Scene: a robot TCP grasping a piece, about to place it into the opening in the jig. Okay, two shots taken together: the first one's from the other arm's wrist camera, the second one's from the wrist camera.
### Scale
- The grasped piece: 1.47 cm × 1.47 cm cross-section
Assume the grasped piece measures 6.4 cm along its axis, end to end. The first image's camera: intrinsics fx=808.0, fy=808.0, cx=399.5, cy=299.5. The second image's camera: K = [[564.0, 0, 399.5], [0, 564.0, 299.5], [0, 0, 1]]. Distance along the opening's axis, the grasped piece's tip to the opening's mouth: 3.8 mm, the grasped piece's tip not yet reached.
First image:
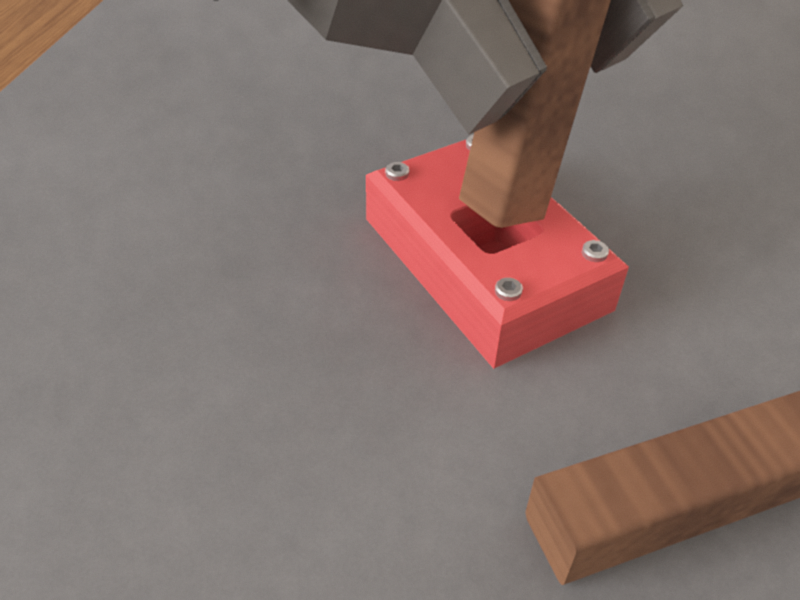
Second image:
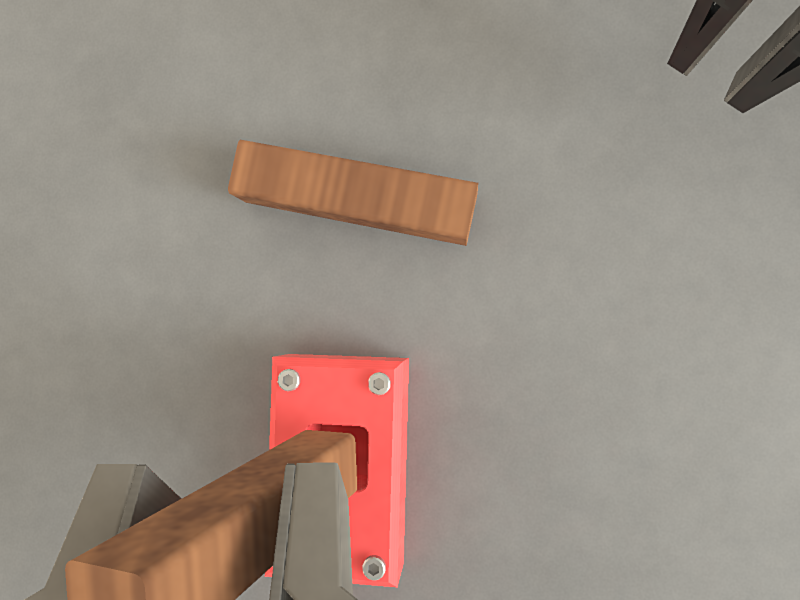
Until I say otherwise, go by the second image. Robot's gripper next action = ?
Swing the piece's tail end 14° to the right and 6° toward the top of the picture, pivoting on its leading end. Roll it 2° clockwise, as seen from its tail end. Move the piece 1 mm to the right. Then guide it straight in.
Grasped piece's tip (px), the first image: (501, 207)
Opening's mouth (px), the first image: (496, 222)
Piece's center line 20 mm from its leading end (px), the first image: (524, 122)
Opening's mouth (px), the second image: (336, 457)
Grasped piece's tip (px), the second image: (328, 461)
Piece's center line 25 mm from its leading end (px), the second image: (269, 503)
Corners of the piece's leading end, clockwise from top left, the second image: (301, 429), (354, 433), (357, 494), (303, 487)
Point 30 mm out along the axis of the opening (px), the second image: (301, 493)
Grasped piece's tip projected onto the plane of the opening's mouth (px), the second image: (332, 457)
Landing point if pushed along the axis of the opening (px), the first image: (499, 220)
